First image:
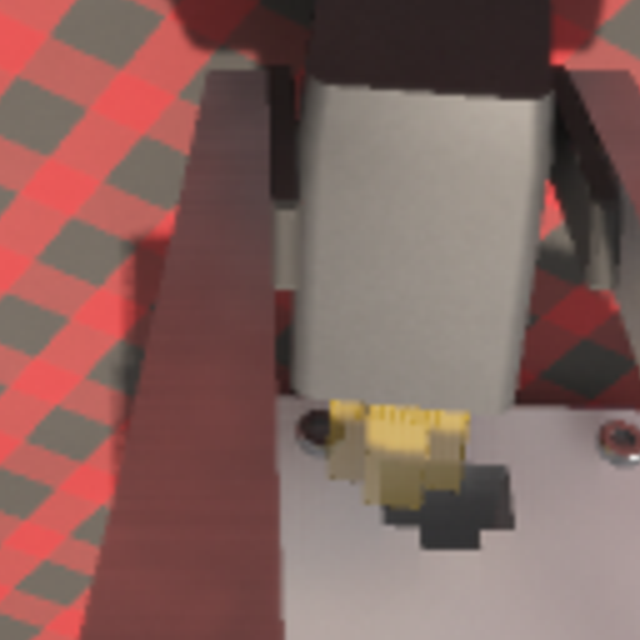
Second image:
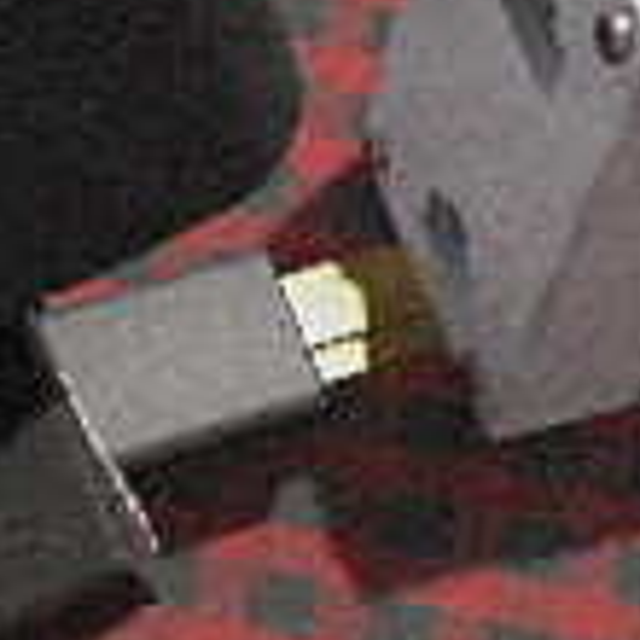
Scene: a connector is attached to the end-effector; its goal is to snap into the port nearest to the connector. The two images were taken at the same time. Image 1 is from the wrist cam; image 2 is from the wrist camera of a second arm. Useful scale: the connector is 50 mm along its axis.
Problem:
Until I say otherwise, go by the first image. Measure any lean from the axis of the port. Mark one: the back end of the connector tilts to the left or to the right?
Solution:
left
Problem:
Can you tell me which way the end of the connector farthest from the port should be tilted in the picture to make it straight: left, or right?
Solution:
Right
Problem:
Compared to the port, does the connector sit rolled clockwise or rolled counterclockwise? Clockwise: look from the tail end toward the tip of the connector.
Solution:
clockwise
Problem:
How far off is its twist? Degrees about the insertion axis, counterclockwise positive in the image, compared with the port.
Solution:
-7
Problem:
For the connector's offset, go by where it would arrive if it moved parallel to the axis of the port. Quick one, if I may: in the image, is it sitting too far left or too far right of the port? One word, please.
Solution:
left
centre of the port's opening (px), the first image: (446, 494)
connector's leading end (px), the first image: (395, 455)
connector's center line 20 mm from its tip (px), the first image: (407, 308)
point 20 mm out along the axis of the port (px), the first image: (477, 354)
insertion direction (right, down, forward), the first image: [-0.06, 0.75, 0.66]
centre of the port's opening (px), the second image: (448, 249)
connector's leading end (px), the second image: (422, 305)
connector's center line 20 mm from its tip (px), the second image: (239, 361)
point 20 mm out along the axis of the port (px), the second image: (263, 294)
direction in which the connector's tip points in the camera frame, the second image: [0.94, -0.30, 0.15]
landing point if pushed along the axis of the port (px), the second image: (465, 294)
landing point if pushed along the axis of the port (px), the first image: (389, 486)
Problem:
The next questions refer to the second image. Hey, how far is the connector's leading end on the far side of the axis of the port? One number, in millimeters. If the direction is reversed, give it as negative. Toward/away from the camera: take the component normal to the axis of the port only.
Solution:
-1.9
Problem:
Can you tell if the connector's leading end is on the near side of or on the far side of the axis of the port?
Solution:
near side
